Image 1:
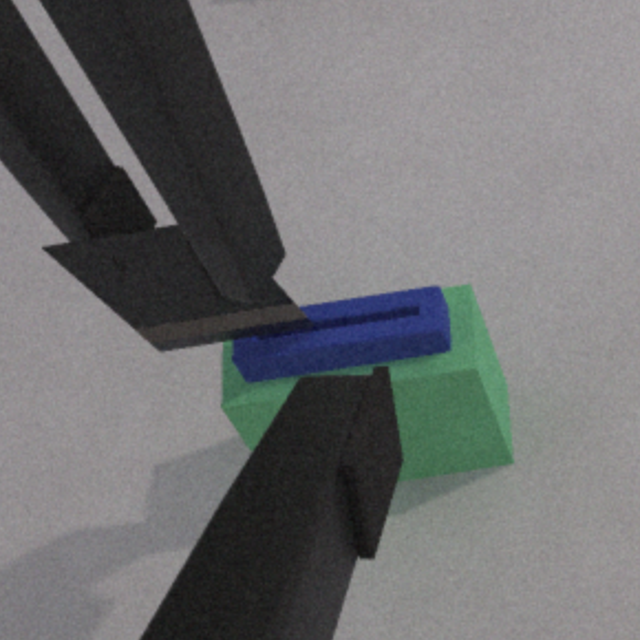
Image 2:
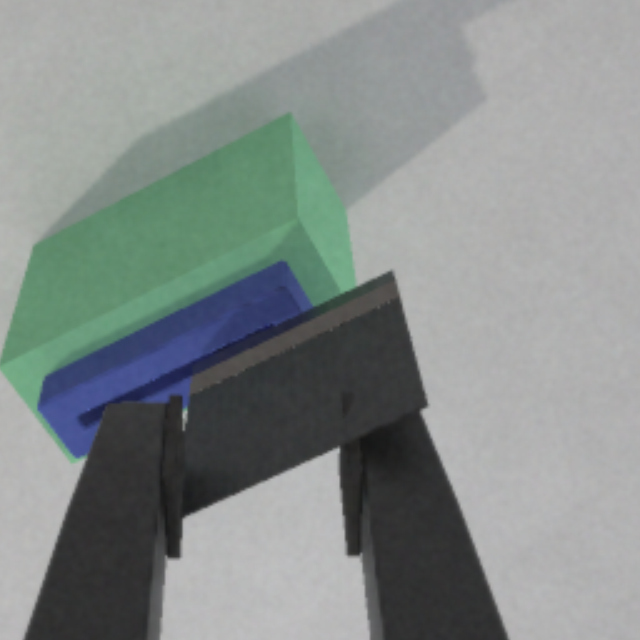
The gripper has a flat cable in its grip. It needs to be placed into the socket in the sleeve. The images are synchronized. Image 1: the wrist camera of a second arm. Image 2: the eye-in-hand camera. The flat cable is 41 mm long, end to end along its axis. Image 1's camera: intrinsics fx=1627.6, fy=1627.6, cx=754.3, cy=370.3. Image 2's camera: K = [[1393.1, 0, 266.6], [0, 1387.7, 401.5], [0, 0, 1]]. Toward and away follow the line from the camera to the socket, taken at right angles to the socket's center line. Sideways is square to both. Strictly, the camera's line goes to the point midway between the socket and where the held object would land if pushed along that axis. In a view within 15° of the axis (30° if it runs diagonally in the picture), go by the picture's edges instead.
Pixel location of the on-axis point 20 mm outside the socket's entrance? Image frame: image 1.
(303, 256)
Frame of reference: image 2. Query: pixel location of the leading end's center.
(292, 319)
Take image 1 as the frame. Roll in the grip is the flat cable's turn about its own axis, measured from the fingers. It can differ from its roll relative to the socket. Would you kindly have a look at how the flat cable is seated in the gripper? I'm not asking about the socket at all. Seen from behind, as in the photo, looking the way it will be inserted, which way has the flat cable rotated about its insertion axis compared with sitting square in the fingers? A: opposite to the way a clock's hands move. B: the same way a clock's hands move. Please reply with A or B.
A
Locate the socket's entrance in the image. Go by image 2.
(176, 377)
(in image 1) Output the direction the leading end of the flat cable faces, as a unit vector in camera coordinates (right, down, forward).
[0.09, 0.37, 0.93]
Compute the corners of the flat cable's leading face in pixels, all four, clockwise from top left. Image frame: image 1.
(163, 349), (310, 325), (310, 327), (163, 351)
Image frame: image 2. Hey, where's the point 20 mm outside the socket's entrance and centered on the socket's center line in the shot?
(168, 468)
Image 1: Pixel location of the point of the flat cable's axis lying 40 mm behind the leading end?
(133, 235)
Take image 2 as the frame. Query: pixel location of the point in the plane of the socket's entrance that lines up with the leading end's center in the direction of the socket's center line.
(292, 315)
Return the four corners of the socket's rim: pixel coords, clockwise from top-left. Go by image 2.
(76, 417), (272, 324), (279, 335), (84, 427)
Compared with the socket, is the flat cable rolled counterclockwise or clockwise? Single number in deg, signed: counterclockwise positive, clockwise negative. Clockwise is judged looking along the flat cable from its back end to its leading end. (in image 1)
-1
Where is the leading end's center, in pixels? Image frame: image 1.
(237, 338)
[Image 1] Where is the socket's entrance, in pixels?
(336, 322)
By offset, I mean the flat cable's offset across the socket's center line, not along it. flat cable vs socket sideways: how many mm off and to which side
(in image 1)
15.9 mm, left
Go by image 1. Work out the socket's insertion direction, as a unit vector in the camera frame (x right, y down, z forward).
[0.05, 0.51, 0.86]
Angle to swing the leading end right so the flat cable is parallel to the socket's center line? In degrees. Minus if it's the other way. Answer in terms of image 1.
-7
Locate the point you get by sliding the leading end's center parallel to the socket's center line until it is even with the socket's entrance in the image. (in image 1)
(238, 341)
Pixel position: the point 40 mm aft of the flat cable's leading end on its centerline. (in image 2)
(297, 460)
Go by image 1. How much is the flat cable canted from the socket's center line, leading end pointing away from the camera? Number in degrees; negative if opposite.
6
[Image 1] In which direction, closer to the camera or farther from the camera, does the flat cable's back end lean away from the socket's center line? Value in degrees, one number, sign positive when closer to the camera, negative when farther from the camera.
6
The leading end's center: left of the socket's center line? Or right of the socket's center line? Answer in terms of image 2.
Right
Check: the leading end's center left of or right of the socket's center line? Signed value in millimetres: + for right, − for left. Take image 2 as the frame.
14.3
